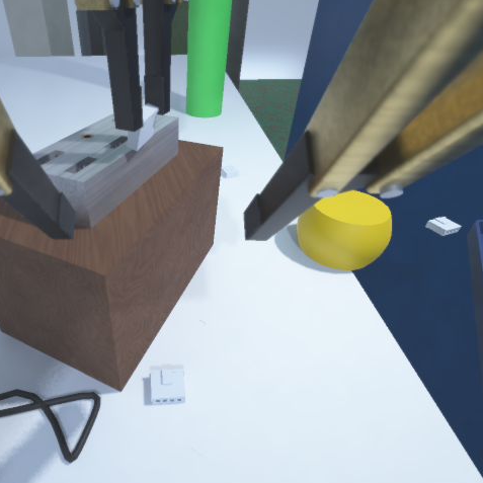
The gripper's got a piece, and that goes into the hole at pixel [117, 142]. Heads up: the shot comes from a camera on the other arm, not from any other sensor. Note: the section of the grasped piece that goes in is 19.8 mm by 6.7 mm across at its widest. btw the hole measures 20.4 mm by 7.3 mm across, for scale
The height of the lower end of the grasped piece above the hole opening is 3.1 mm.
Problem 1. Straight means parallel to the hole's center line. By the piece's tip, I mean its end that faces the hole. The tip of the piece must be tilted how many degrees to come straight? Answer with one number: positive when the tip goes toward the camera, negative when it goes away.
+15.3°

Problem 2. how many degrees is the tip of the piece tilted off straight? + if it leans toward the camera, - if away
-15.3°

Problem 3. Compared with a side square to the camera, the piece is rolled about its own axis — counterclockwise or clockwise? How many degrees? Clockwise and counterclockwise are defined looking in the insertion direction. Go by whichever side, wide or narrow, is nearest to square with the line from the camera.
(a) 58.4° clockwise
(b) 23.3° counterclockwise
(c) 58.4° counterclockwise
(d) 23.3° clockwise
d

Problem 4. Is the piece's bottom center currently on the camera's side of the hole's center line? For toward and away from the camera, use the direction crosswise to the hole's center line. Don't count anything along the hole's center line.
Yes

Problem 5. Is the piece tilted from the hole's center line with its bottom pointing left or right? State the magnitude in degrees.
Left, 9.1°

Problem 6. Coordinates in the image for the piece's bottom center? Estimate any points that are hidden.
[140, 141]

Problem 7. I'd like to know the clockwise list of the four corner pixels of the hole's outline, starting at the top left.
[103, 147], [121, 135], [131, 137], [113, 149]

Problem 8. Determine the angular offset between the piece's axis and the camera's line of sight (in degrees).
55.2°

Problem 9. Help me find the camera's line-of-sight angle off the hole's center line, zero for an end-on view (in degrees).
69.6°

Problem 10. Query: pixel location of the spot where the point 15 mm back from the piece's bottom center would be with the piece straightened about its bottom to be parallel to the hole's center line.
[138, 114]

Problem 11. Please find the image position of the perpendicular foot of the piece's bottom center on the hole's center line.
[117, 137]

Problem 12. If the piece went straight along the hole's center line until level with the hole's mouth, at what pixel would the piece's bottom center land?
[140, 146]
